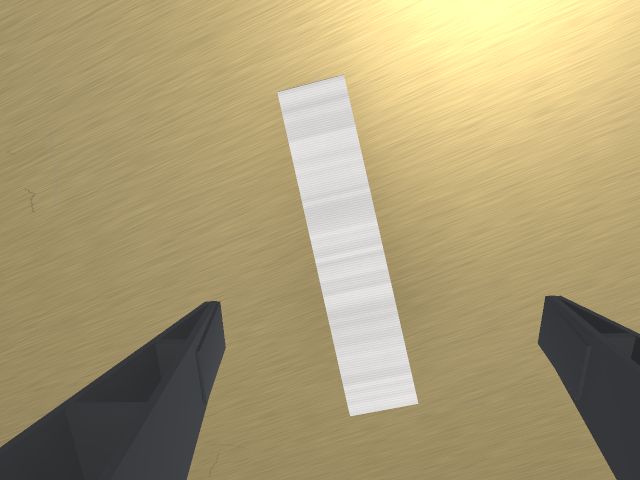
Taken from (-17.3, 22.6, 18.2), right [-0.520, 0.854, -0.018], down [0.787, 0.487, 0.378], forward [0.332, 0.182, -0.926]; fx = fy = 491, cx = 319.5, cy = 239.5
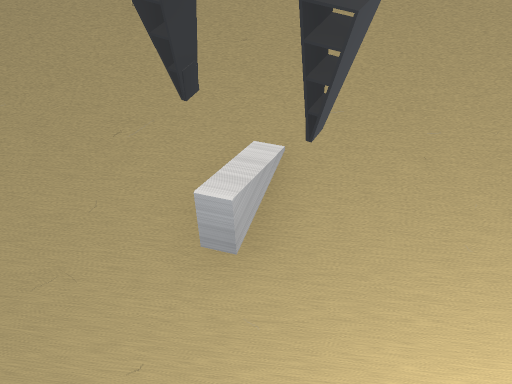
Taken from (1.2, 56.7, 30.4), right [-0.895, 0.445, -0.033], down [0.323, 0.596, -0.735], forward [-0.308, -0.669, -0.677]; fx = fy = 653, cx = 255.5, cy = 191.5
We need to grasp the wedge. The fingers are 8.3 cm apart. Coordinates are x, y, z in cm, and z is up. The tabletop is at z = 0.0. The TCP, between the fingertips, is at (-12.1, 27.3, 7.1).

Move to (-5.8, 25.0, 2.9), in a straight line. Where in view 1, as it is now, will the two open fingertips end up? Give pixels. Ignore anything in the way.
(114, 359) and (334, 356)

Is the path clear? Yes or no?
No
